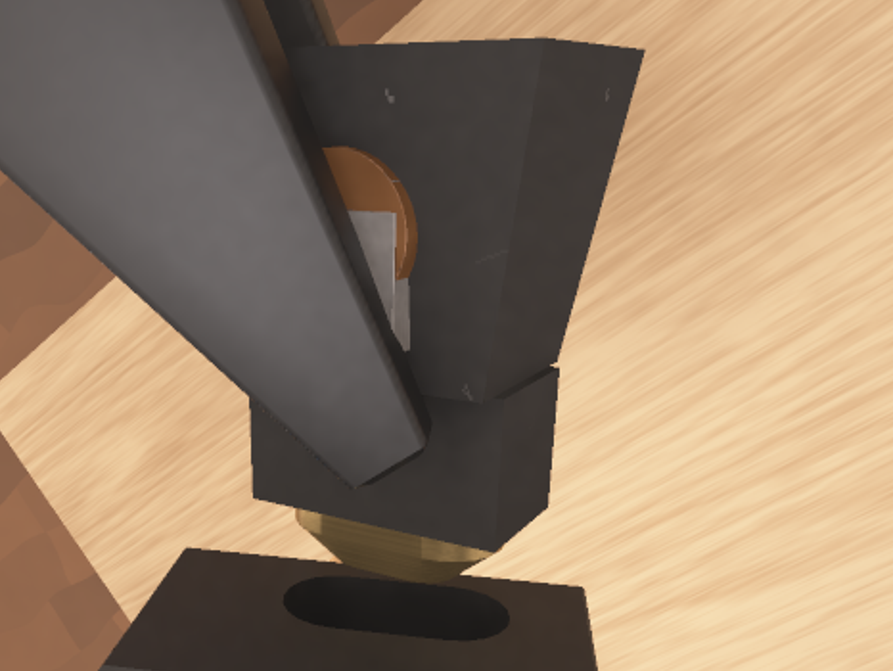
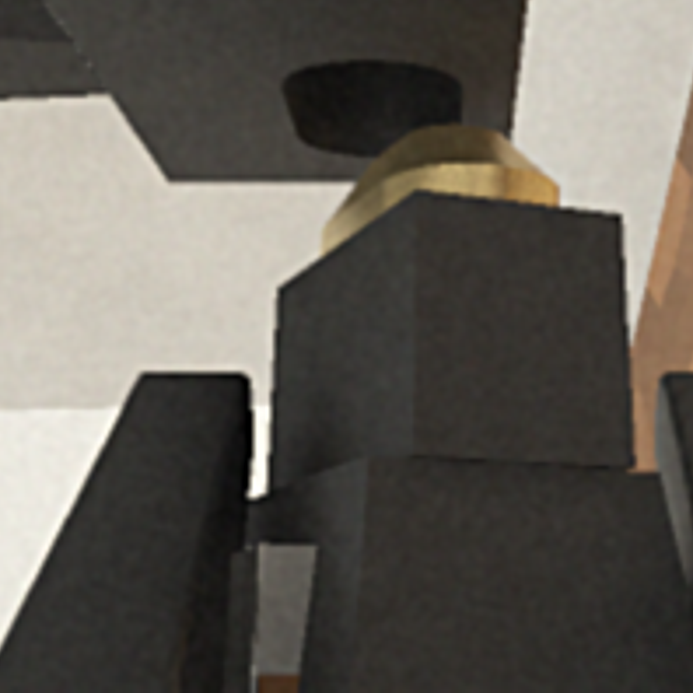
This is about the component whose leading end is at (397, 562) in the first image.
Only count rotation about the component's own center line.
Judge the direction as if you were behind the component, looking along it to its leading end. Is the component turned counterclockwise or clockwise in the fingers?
clockwise
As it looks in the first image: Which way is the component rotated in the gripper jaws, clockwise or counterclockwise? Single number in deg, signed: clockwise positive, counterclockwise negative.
23
